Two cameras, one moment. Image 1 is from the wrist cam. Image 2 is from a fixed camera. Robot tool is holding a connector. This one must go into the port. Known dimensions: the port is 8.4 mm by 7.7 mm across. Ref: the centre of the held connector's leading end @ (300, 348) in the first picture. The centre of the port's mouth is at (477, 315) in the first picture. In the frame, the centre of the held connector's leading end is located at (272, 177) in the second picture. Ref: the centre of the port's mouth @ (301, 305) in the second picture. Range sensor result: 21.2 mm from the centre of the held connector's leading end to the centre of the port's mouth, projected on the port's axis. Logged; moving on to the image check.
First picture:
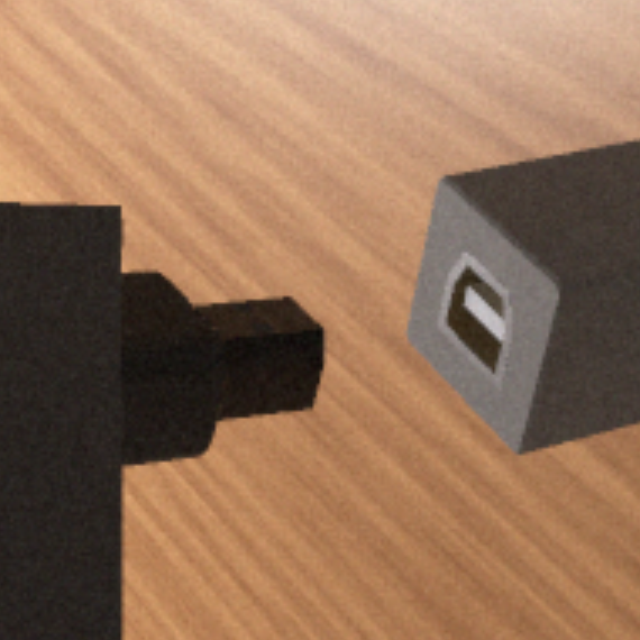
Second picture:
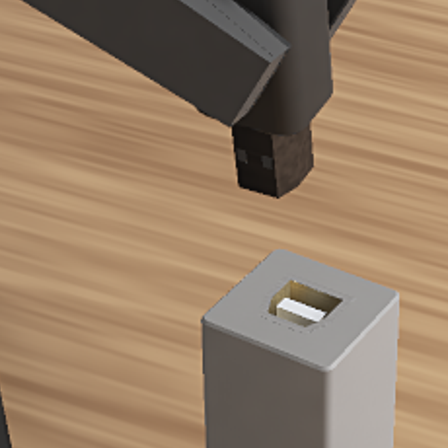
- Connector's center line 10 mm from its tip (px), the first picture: (201, 359)
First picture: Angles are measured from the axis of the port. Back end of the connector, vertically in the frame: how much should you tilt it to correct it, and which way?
5°, down
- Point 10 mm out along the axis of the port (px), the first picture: (387, 335)
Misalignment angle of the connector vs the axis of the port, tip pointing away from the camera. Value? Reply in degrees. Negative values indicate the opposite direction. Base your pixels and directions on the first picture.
5
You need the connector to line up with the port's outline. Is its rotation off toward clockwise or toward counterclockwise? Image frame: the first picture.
It's off toward counterclockwise.
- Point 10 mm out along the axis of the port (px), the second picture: (301, 243)
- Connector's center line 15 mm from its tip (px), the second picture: (262, 80)
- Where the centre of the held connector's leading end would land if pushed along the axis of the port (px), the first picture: (499, 304)
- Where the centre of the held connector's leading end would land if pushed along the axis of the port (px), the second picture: (273, 310)
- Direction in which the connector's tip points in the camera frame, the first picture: [0.86, -0.07, 0.50]
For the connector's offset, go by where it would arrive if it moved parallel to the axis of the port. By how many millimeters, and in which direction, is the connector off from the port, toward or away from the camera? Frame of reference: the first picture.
3.9 mm toward the camera
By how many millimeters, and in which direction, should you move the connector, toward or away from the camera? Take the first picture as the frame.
3.9 mm away from the camera
